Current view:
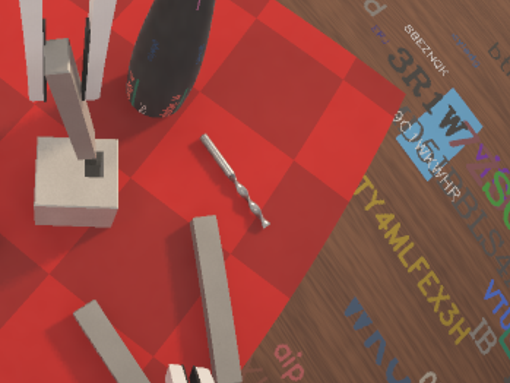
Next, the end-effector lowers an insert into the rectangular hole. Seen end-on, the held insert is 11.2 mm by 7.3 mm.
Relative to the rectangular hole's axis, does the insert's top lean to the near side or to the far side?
near side
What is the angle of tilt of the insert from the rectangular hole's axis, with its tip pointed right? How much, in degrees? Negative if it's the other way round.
9
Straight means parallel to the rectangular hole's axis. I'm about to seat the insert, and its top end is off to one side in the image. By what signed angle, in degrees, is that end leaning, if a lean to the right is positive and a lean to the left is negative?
-9°
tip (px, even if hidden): (86, 146)
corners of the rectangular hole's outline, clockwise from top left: (85, 150), (103, 151), (103, 177), (84, 177)
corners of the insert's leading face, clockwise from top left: (78, 135), (93, 133), (95, 157), (79, 159)
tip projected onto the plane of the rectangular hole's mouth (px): (83, 162)
